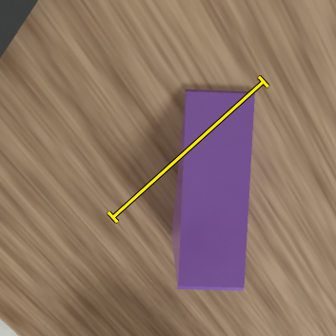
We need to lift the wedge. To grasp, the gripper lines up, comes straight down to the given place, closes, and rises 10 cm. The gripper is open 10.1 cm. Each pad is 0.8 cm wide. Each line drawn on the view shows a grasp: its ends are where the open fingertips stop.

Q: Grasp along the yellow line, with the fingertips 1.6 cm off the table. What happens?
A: It slips out of the fingers as they lift.
